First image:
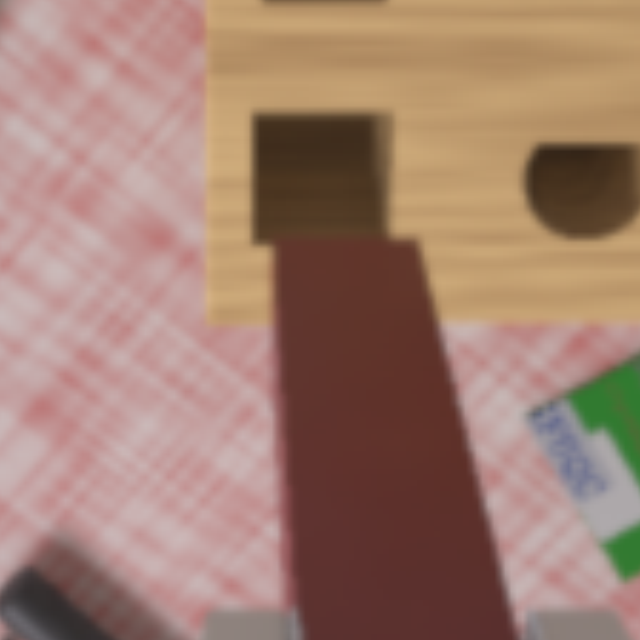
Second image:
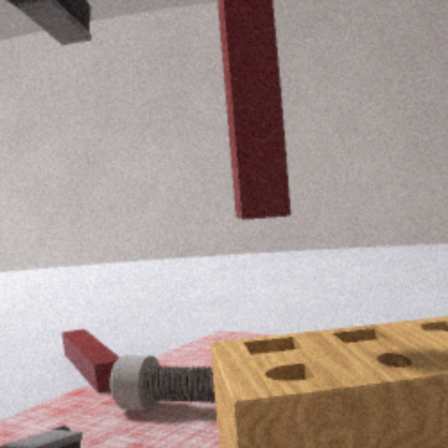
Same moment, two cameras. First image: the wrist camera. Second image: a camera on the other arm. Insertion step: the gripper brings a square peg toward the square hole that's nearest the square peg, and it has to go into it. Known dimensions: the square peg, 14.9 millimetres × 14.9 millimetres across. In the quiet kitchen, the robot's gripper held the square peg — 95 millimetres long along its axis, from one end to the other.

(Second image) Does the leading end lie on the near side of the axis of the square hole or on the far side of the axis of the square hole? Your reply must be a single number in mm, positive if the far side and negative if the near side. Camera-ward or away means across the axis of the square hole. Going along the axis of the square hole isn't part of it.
0

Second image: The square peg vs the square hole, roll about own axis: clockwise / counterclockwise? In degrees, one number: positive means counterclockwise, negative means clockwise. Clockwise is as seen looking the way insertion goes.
0

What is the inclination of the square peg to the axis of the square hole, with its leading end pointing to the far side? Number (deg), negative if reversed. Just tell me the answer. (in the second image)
0
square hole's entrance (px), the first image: (322, 180)
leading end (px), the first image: (343, 304)
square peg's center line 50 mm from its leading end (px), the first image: (375, 526)
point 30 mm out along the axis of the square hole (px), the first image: (334, 265)
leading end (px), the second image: (262, 217)
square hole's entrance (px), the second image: (272, 345)
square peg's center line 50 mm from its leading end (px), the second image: (249, 58)
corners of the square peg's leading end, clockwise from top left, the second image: (235, 218), (281, 214), (291, 216), (242, 220)
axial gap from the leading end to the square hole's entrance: 41 mm
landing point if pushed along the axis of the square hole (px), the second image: (272, 345)
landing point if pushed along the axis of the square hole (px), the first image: (325, 182)
